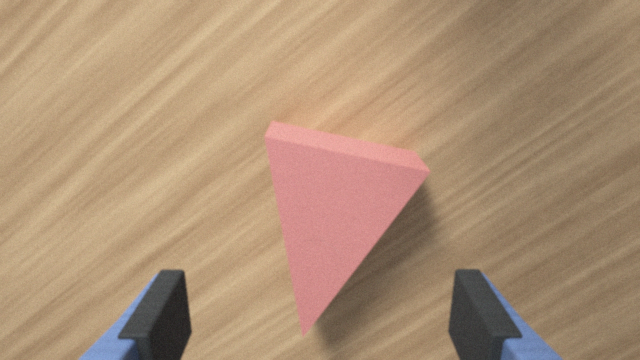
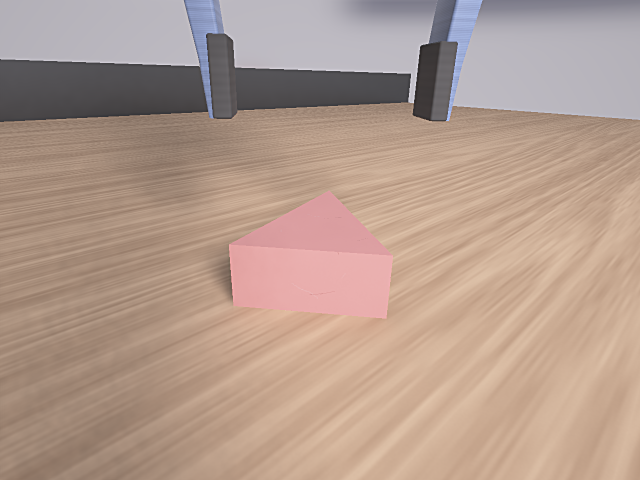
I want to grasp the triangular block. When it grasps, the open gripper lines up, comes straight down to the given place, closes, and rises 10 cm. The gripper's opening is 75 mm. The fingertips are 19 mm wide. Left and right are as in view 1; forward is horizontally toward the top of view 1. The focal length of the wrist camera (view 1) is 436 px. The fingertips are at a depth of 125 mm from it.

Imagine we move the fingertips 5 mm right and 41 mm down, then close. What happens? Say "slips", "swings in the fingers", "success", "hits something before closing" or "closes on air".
closes on air

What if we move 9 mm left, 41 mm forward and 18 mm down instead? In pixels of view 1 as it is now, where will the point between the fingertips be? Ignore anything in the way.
[288, 148]

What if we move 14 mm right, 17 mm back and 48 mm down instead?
[355, 266]

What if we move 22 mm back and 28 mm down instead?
[319, 307]
